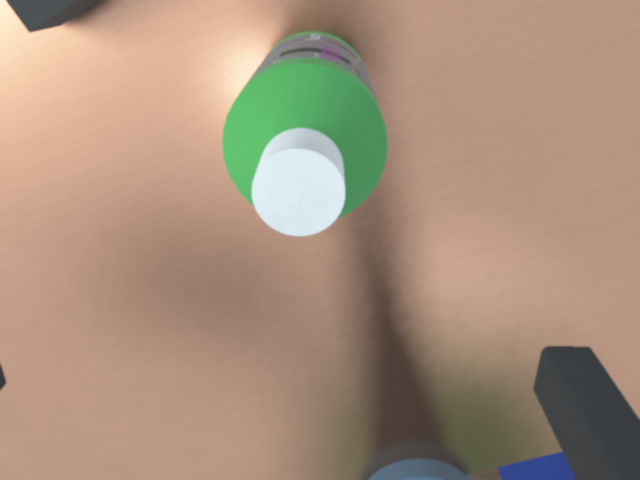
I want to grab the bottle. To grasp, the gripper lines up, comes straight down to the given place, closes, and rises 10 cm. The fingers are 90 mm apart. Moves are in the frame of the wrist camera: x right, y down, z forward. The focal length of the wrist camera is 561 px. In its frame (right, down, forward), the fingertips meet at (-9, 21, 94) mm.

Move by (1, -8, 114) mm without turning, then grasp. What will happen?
The fingers miss it, and close on air.

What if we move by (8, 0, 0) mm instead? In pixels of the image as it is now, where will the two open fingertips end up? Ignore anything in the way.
(51, 362) and (586, 369)

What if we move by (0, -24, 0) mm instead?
(2, 222) and (536, 227)

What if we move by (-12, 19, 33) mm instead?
(32, 413) and (428, 419)

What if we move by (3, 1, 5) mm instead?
(32, 363) and (539, 369)

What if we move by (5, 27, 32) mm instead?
(102, 448) and (500, 454)
